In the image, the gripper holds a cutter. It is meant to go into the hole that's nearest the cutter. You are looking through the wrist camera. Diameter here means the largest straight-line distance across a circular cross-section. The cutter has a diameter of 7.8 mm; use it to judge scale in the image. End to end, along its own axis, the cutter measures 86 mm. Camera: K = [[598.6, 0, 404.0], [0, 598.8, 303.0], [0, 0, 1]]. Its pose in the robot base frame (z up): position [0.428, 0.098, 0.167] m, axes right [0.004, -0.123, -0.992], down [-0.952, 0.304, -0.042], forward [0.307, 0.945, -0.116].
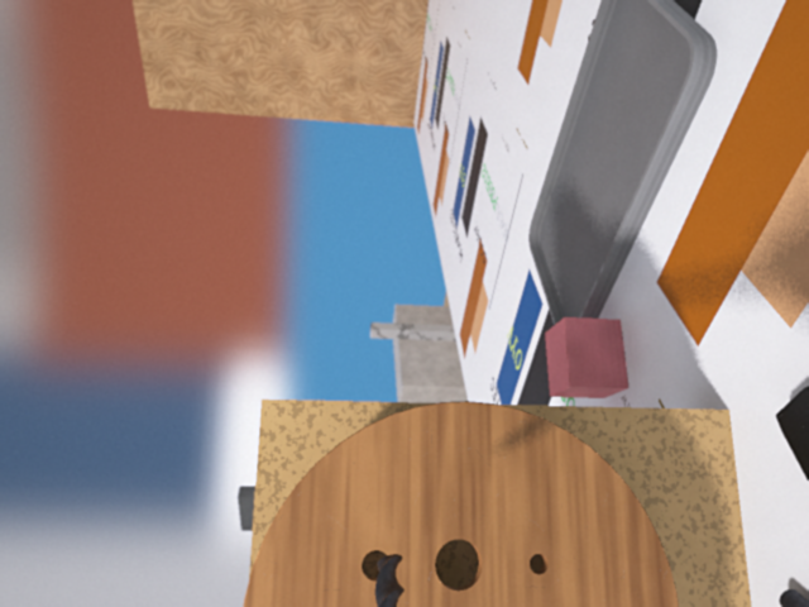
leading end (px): (390, 560)
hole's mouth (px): (376, 565)
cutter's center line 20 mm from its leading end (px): (389, 594)
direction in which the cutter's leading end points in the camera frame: [-0.02, -0.01, 1.00]

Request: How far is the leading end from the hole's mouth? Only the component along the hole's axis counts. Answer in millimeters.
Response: Unclear from nearly end-on: roughly 13 to 36 mm. A side view would settle it.
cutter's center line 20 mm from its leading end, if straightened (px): (397, 574)
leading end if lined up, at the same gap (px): (383, 584)
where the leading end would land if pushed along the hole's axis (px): (381, 545)

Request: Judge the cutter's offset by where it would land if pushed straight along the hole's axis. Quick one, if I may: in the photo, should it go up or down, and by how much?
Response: Down, 6.4 mm

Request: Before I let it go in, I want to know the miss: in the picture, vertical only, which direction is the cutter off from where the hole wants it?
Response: Up

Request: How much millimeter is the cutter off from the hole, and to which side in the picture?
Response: 1.8 mm to the right

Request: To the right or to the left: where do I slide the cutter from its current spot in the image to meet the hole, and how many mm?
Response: To the left, 1.8 mm

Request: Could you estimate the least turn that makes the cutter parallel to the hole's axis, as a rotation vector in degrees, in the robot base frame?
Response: [6, 0, 14]

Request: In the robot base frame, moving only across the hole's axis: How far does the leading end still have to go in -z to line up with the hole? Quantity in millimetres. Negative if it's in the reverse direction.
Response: -1.7

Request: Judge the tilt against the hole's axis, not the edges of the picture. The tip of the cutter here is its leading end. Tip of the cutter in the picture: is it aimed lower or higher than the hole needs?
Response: higher

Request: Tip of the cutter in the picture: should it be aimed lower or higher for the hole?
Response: lower

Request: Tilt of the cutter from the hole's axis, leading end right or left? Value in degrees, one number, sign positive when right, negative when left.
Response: 6

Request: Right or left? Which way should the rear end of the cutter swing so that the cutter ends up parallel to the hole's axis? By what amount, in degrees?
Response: right, 6°

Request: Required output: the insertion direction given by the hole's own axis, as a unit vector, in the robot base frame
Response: [0.08, 1.00, 0.00]
